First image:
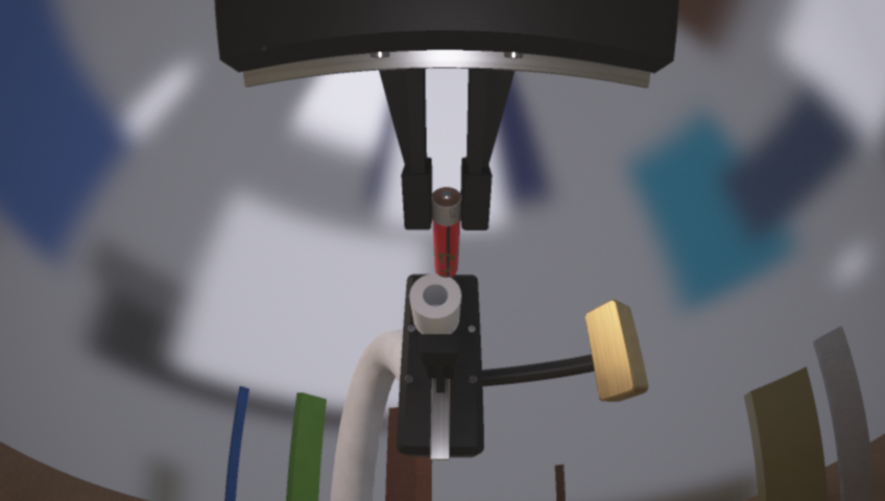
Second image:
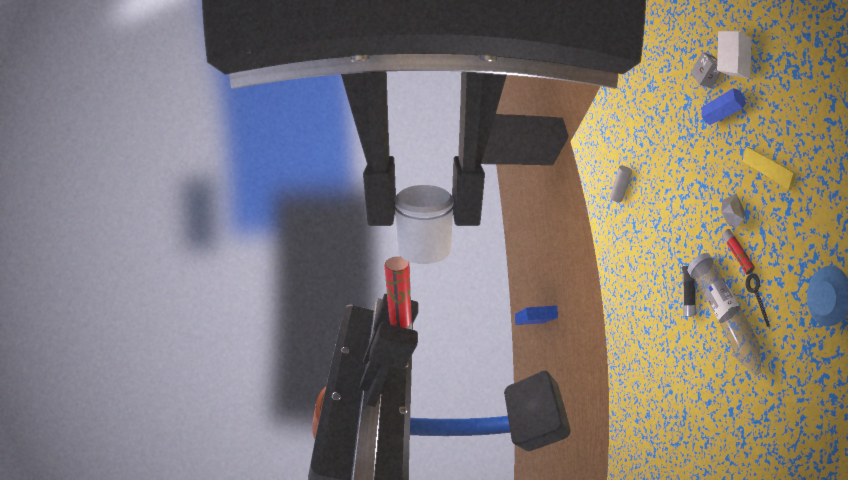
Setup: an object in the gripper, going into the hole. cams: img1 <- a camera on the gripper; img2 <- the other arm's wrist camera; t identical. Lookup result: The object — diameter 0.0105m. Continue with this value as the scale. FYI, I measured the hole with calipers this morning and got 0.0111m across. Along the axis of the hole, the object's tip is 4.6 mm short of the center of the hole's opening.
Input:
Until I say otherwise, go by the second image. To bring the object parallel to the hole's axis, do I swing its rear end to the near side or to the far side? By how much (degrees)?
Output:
0°
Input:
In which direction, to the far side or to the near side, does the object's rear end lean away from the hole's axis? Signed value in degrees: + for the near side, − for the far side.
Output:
0
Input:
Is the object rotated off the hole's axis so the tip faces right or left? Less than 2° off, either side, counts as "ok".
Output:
ok
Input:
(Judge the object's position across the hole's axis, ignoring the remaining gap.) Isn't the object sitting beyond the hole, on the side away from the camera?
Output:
No
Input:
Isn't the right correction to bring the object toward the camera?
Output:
No
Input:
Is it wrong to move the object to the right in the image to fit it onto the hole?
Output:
No
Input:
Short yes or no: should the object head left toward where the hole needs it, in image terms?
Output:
No
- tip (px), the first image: (446, 268)
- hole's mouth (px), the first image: (435, 295)
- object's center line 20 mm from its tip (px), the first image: (446, 239)
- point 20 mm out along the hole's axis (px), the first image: (434, 269)
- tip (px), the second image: (396, 263)
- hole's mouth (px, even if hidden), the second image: (423, 247)
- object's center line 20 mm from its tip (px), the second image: (399, 298)
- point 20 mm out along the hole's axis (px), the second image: (423, 284)
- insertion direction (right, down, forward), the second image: [0.00, -0.84, -0.55]
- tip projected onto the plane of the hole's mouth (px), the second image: (396, 254)
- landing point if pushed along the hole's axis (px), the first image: (446, 273)
